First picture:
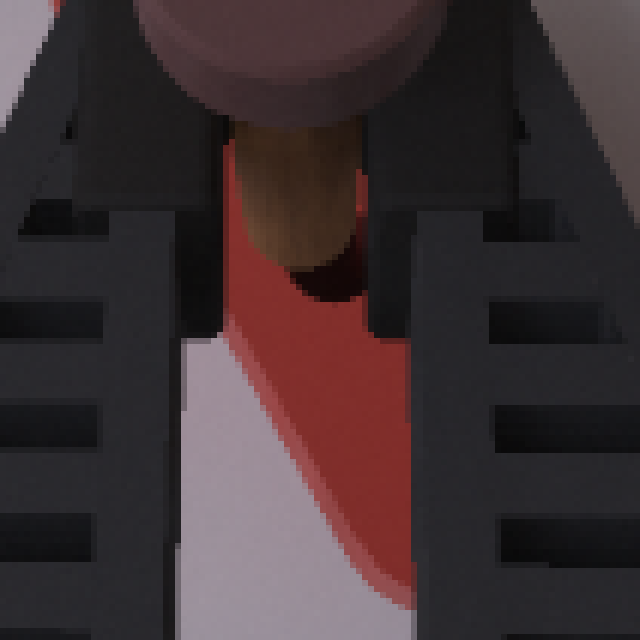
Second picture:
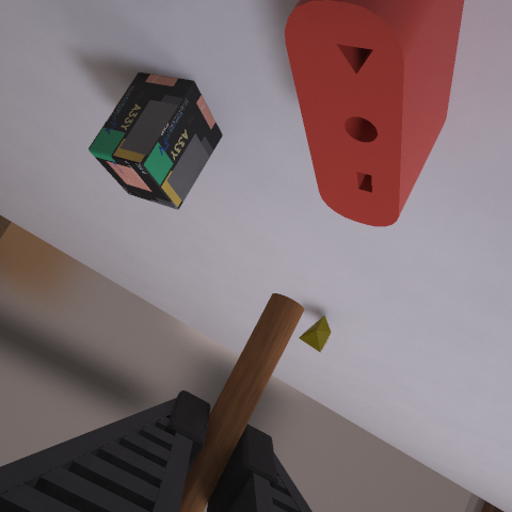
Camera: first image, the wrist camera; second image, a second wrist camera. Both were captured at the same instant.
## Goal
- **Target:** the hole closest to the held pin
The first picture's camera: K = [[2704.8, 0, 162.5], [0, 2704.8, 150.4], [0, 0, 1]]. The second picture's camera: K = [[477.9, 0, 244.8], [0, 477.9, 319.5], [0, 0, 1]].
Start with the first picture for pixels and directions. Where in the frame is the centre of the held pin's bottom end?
[299, 212]
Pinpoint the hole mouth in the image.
[333, 253]
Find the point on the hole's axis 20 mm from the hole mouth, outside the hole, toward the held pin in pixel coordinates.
[337, 209]
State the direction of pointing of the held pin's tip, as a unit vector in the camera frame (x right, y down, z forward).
[0.06, 0.20, 0.98]
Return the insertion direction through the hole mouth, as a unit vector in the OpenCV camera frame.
[0.05, 0.19, 0.98]
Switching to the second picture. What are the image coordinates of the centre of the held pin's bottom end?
[288, 302]
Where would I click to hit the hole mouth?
[360, 129]
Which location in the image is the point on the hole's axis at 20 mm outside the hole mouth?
[322, 203]
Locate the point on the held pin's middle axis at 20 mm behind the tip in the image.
[241, 392]
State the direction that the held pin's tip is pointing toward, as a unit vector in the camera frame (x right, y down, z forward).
[0.46, -0.87, 0.18]
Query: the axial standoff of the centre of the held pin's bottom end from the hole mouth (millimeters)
44.1
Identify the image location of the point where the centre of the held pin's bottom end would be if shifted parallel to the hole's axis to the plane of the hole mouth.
[379, 126]
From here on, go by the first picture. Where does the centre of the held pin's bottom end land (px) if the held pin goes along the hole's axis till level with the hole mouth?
[298, 309]
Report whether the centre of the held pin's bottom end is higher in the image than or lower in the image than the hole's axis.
Lower
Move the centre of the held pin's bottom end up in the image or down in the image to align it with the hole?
Up
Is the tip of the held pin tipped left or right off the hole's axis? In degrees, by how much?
0°
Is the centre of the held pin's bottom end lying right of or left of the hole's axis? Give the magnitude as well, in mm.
2.7 mm left
